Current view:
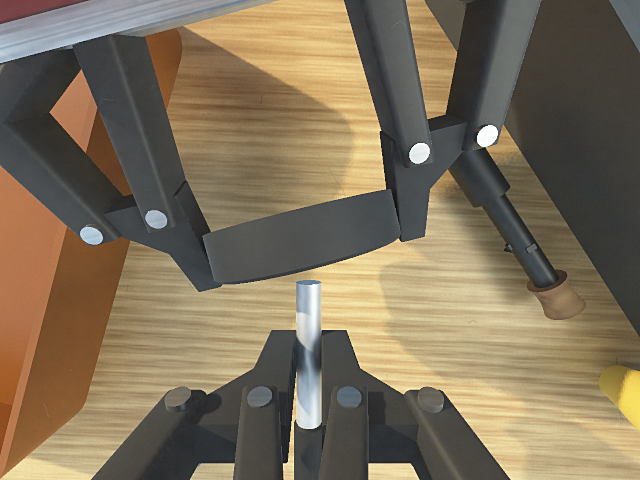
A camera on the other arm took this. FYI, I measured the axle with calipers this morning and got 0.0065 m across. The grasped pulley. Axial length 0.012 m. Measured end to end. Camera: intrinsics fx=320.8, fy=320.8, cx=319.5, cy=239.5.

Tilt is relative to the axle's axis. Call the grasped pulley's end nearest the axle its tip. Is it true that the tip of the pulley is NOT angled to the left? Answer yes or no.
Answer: yes

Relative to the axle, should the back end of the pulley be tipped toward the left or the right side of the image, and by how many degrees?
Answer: Toward the right side, 13.9 degrees

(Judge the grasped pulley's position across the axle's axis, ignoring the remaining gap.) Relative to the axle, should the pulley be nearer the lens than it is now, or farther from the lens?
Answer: Nearer
